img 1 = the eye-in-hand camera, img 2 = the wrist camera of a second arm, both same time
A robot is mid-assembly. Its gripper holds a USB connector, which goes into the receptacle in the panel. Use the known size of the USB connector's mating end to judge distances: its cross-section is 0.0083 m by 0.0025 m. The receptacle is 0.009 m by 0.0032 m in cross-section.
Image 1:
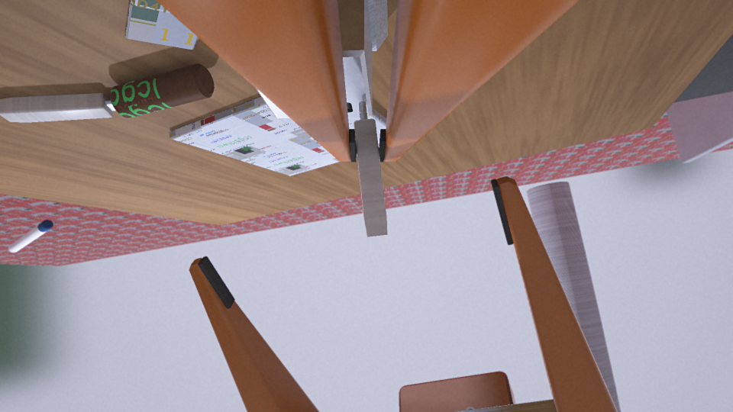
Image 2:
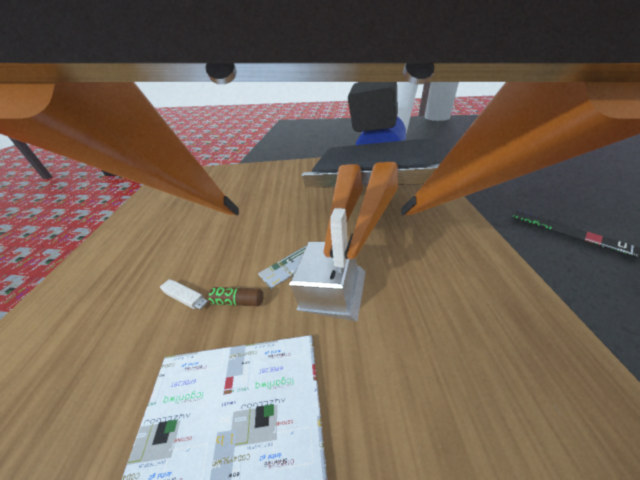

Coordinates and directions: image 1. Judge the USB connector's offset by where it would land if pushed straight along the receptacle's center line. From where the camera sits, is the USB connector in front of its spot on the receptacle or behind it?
in front
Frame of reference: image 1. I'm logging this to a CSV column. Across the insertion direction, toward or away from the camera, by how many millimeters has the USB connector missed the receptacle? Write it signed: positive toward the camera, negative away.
5.0
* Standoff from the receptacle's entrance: 1.5 mm
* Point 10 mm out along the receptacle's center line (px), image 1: (347, 133)
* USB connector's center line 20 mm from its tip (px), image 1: (368, 160)
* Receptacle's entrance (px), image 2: (332, 274)
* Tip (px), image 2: (341, 268)
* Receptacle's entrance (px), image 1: (347, 107)
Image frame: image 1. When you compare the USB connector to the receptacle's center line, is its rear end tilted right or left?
Right
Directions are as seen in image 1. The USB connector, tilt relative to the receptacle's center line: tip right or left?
Left
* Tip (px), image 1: (362, 105)
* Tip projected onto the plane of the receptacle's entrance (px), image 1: (362, 101)
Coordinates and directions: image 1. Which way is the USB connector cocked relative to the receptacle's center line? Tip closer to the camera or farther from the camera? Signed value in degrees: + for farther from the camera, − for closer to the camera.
-1
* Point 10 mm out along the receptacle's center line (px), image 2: (330, 264)
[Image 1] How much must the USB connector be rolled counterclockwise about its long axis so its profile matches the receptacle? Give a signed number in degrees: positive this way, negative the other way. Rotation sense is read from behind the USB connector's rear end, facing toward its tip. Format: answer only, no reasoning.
3
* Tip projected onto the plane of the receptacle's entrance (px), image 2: (342, 270)
